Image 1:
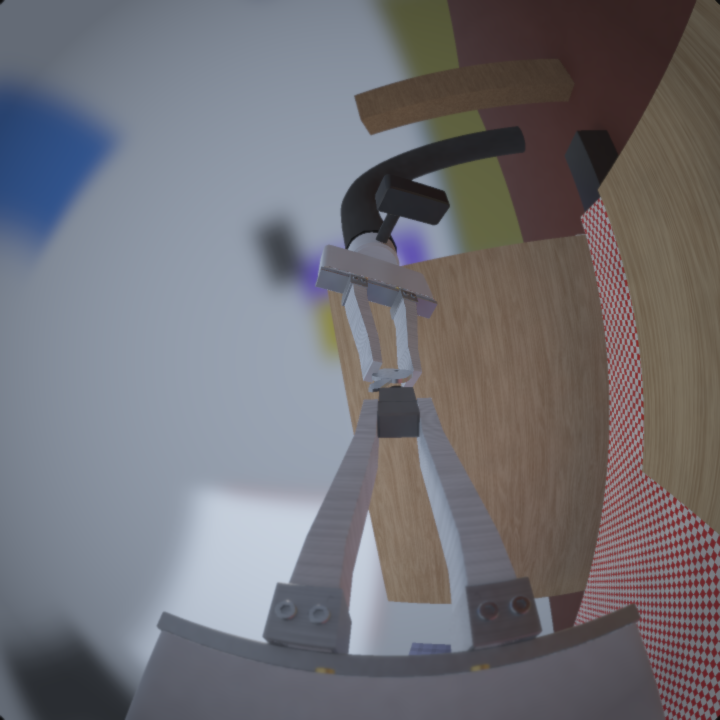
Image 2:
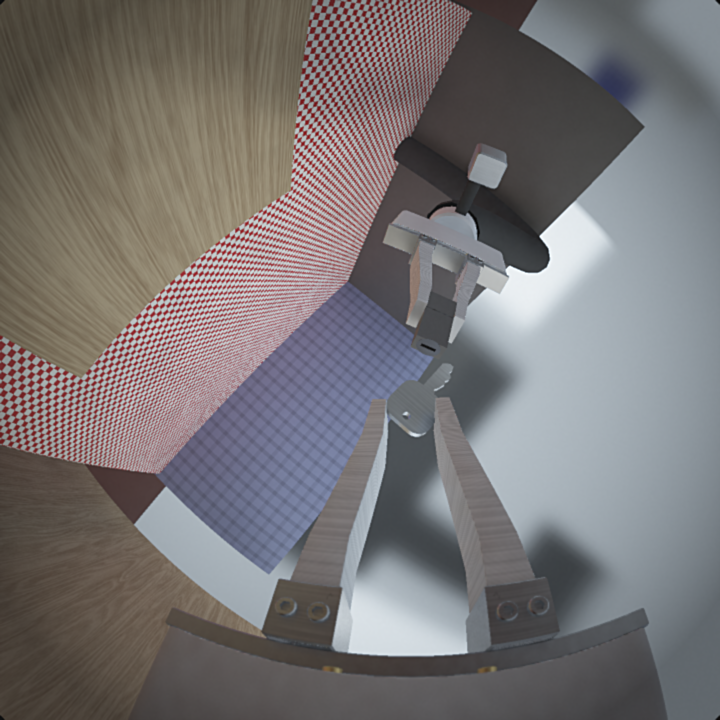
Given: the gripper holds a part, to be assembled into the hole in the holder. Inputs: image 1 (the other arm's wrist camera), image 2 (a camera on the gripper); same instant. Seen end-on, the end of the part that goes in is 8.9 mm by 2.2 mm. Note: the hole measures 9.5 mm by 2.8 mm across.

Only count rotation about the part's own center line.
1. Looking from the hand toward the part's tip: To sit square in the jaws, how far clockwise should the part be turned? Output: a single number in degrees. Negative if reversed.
-21
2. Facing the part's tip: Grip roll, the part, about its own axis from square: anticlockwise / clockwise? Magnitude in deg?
Anticlockwise, 21°
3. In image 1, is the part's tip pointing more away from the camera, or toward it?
Toward
